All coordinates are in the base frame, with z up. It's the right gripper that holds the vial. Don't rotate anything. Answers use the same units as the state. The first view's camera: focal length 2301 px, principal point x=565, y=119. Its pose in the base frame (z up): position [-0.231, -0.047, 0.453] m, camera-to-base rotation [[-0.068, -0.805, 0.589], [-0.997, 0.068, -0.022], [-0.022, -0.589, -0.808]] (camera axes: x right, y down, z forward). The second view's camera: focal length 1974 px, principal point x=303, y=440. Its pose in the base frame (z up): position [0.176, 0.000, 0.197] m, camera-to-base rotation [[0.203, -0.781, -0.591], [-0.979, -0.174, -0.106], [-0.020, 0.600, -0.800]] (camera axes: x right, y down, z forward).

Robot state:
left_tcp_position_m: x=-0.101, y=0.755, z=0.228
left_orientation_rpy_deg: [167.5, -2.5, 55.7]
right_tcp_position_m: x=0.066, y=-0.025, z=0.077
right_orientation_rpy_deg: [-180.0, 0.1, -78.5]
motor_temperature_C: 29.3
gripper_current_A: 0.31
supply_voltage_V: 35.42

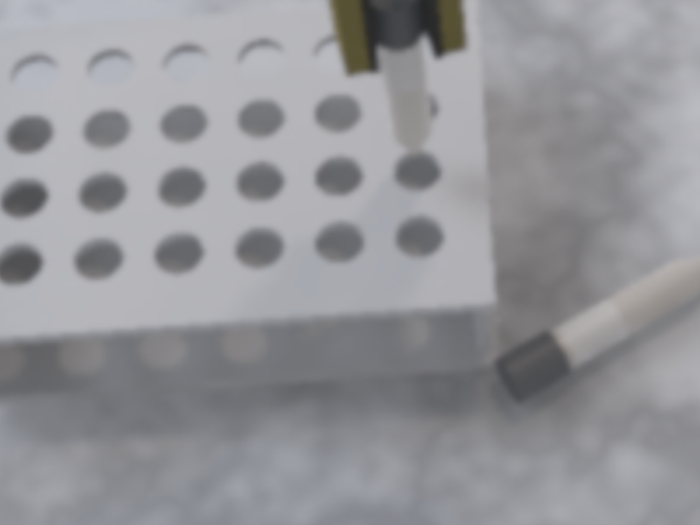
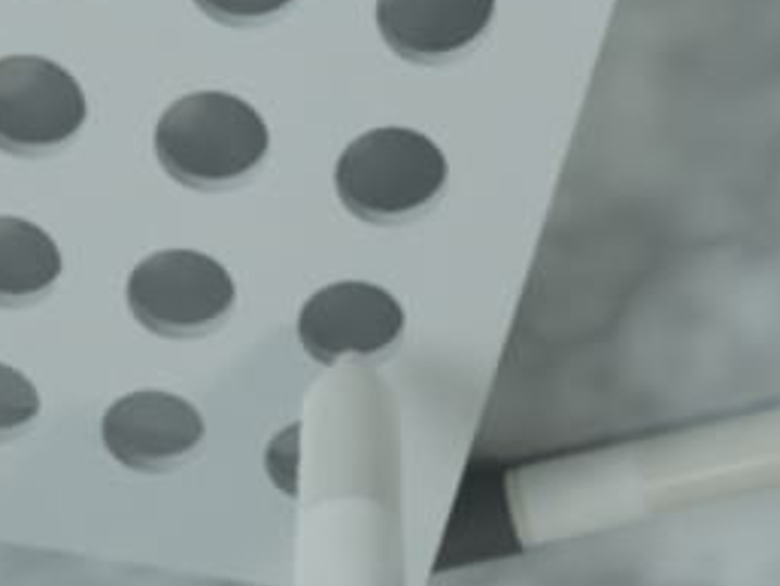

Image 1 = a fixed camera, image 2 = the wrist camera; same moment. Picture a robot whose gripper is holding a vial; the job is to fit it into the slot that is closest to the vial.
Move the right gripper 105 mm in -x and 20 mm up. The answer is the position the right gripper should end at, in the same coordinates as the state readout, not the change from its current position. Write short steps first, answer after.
Now at x=0.066, y=-0.025, z=0.077
Move by x=-0.105, y=0.000, z=0.020
x: 0.066 - 0.105 = -0.039
y: -0.025 + 0.000 = -0.025
z: 0.077 + 0.020 = 0.097
Final answer: x=-0.039, y=-0.025, z=0.097

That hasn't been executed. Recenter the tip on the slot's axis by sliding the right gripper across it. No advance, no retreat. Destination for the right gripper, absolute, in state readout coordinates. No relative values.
x=0.065, y=-0.025, z=0.077
